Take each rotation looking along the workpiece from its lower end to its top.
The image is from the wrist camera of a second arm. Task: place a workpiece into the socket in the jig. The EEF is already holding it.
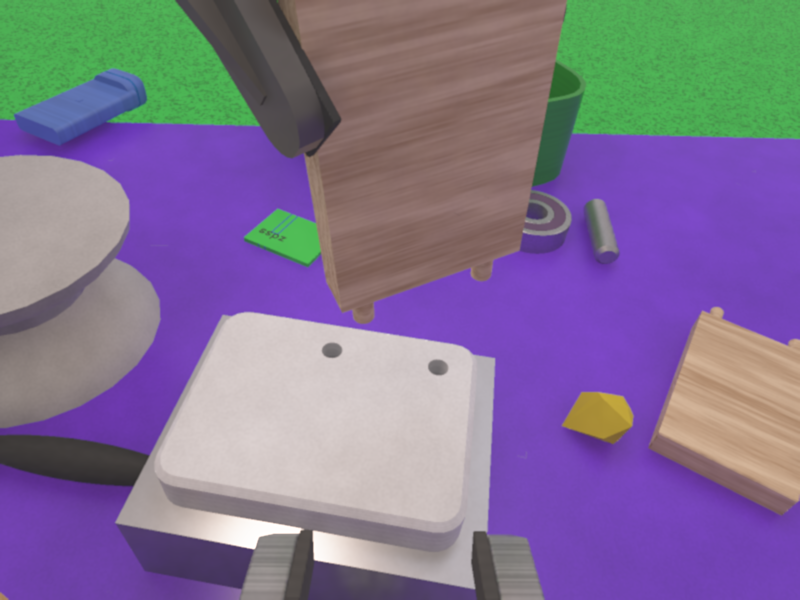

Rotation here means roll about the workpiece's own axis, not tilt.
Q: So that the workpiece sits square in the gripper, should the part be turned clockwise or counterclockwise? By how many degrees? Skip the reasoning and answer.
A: Clockwise, 15°
